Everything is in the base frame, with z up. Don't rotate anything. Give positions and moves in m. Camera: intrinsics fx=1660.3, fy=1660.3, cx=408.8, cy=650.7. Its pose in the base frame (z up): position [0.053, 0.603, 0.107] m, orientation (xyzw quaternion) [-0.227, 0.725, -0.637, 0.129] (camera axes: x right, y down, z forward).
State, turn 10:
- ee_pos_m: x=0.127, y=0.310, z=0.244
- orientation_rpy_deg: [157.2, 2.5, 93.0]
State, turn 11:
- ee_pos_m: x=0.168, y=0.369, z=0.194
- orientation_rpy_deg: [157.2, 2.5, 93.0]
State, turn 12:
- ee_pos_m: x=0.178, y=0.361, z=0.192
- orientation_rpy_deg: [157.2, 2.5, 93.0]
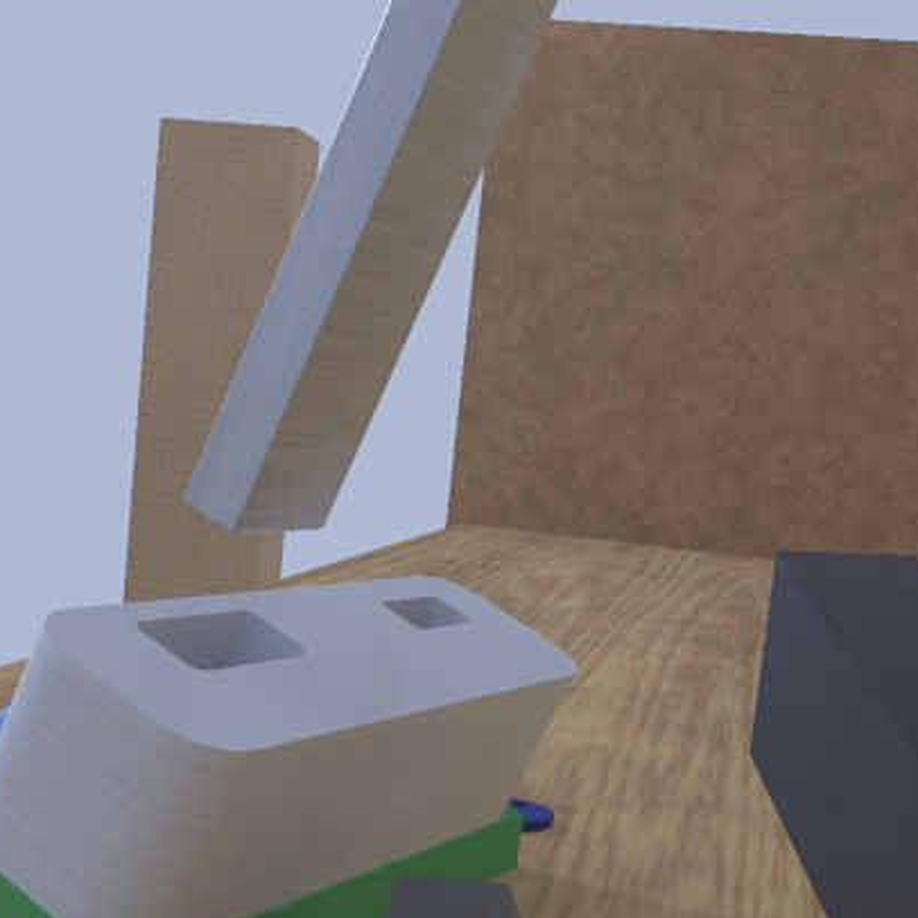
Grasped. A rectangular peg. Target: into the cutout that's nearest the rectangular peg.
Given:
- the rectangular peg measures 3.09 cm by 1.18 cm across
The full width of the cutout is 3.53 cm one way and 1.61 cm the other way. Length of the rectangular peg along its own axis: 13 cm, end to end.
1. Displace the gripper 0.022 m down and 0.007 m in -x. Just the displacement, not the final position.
x=-0.007, y=0.000, z=-0.022
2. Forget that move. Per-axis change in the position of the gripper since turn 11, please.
x=0.010, y=-0.008, z=-0.002
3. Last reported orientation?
[157.2, 2.5, 93.0]
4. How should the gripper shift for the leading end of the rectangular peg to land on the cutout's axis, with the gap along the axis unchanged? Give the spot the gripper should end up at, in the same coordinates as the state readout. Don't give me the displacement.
x=0.173, y=0.362, z=0.190
